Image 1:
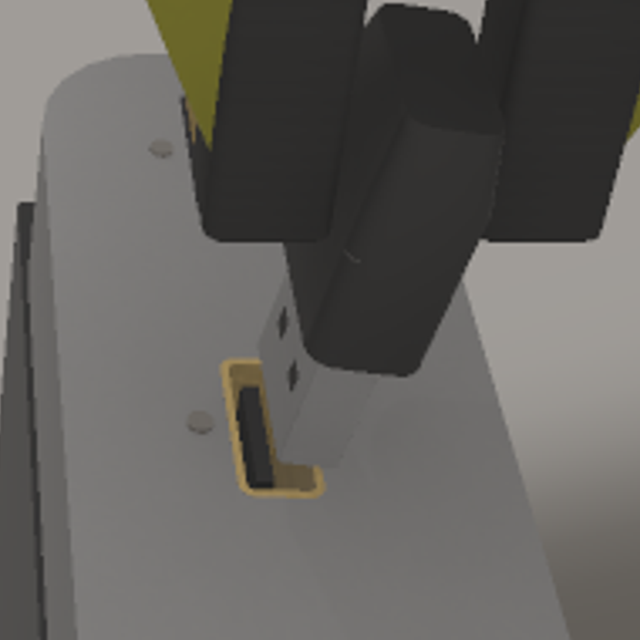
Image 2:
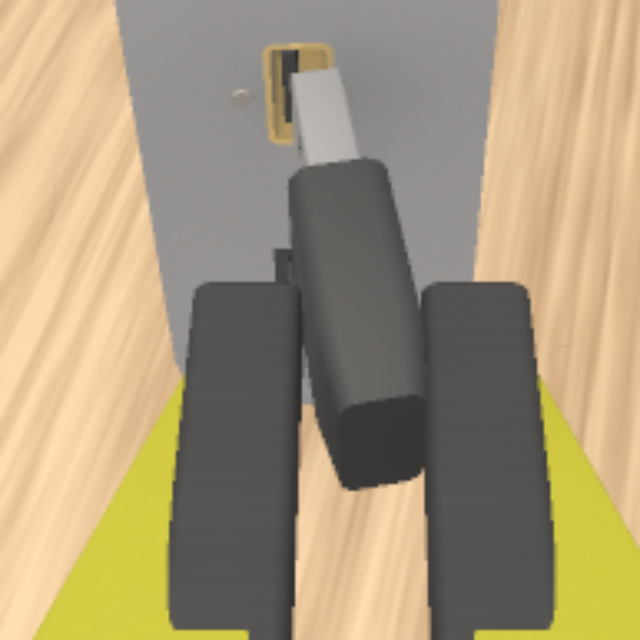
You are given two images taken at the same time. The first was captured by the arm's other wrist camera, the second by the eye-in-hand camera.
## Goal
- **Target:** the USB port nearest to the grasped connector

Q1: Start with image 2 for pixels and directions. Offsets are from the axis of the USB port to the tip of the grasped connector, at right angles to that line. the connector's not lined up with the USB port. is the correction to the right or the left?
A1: to the left

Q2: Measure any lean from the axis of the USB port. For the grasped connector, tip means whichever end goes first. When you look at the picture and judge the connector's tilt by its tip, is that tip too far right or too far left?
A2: The tip is too far left.

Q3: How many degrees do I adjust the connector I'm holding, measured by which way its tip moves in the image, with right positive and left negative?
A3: 8°

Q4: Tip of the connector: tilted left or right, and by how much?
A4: Left by 8°
